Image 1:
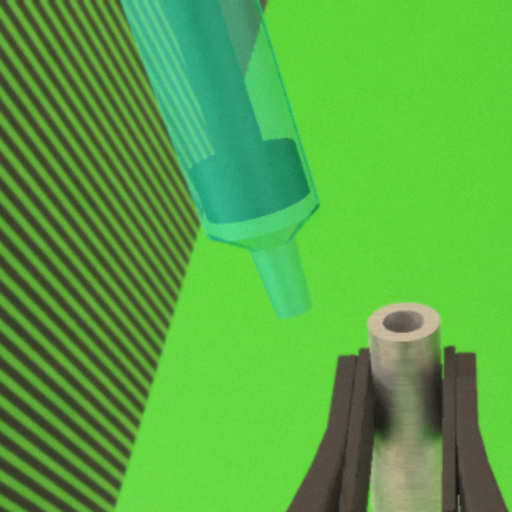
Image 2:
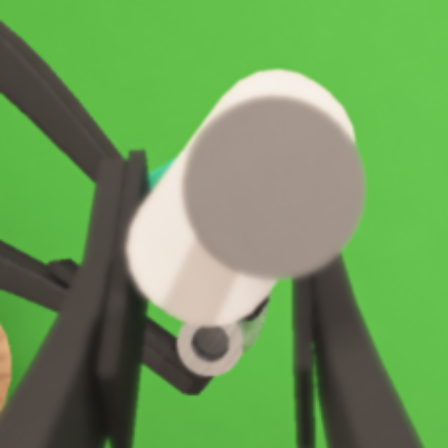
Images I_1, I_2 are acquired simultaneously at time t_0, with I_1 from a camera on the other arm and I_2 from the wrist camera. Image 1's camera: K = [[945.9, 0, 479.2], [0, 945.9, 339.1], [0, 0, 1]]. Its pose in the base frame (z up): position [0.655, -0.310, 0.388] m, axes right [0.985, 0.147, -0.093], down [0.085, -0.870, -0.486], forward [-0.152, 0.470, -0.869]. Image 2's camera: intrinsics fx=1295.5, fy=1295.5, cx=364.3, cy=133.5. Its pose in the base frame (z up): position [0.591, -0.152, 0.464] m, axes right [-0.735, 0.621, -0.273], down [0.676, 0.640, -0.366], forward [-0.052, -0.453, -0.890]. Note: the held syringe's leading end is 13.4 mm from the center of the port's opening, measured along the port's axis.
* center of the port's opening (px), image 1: (403, 321)
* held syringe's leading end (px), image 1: (294, 310)
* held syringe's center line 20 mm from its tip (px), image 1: (243, 156)
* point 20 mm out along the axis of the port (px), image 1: (395, 198)
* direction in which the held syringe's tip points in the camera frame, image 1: [0.22, 0.88, 0.42]
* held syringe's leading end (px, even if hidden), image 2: (155, 222)
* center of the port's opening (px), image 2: (210, 343)
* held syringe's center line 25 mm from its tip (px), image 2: (178, 216)
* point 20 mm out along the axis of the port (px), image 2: (200, 361)
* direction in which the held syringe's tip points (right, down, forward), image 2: [-0.28, 0.10, 0.95]
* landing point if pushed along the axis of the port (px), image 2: (165, 219)
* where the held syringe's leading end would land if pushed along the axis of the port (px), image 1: (306, 396)

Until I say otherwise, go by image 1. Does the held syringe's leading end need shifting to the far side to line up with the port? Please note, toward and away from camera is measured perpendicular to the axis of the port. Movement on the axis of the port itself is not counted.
yes

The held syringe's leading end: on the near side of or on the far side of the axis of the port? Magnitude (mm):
16 mm to the near side

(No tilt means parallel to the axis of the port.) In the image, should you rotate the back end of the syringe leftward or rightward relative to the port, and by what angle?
Rightward, 10°

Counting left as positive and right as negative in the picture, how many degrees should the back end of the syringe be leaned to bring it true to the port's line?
-10°

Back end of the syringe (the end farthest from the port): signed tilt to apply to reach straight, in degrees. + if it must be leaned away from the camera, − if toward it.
-10°

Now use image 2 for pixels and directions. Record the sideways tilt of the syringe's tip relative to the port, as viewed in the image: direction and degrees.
Left, 14°
